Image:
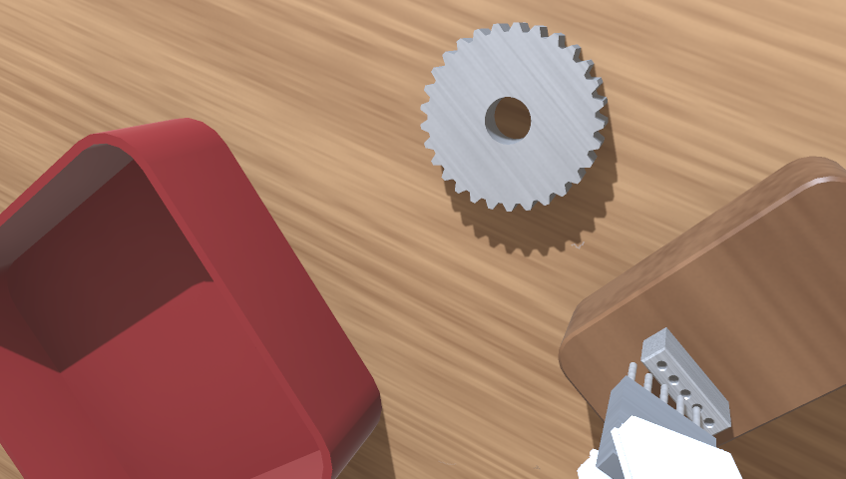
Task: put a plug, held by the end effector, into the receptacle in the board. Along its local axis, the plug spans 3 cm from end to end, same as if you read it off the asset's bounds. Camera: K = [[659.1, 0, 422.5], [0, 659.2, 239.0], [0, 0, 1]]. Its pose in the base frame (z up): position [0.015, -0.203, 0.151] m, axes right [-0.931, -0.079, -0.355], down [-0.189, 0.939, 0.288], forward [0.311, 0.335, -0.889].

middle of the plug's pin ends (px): (664, 387)
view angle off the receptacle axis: 29°
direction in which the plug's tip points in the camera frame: [0.36, -0.35, 0.86]
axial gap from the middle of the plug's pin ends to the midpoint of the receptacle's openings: 1.6 mm
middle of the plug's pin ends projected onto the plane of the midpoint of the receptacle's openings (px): (665, 383)
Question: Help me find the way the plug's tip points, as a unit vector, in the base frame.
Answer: [0.00, -0.07, -1.00]
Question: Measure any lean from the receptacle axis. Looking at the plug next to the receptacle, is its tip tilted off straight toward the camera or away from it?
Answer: Its tip is tilted off toward the camera.
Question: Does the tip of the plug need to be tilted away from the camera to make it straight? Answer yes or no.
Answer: yes
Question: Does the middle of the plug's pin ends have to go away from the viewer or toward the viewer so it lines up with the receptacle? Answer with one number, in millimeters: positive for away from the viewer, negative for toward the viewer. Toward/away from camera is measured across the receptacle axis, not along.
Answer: 1.9
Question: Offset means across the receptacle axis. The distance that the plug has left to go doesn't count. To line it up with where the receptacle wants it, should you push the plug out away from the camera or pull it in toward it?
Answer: Push out
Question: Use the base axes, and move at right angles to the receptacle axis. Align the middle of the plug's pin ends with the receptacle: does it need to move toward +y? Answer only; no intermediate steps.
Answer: yes
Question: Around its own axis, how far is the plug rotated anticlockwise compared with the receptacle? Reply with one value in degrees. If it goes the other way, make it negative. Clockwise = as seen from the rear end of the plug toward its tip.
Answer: 16
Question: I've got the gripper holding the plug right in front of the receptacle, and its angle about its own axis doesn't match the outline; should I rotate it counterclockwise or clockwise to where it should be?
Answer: Rotate it 16° clockwise.
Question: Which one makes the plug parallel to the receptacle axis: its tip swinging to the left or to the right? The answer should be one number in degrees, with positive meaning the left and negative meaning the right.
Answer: 1
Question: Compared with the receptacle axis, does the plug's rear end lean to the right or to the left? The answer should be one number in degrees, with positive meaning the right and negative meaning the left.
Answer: -1
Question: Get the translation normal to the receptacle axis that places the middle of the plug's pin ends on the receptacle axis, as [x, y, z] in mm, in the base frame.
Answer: [-4.0, 1.2, 0.0]
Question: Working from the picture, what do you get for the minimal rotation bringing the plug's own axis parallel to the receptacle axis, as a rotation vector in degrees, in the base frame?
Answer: [4, 0, 0]
